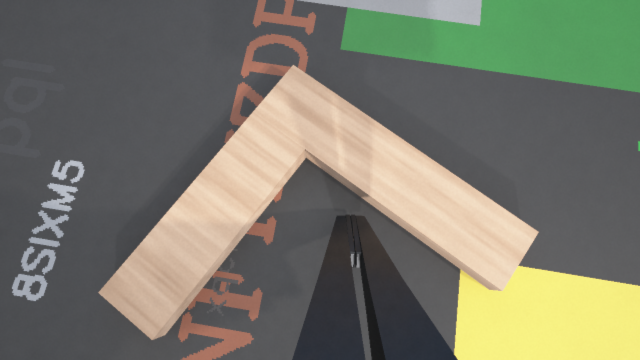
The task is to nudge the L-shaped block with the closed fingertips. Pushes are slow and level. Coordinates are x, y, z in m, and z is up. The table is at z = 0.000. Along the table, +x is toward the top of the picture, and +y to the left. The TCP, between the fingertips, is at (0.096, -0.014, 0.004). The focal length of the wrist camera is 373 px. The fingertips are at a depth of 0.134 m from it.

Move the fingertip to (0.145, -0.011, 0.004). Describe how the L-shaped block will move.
It slides, and turns counterclockwise by about 30° (seen from above).

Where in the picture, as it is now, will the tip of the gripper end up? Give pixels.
(339, 97)

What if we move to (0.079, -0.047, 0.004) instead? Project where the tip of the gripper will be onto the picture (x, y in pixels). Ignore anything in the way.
(446, 270)

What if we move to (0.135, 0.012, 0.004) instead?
(281, 119)

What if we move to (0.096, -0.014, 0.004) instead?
(350, 221)

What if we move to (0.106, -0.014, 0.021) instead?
(353, 183)

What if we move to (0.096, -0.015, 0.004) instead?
(351, 221)

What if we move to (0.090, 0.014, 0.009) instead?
(269, 238)
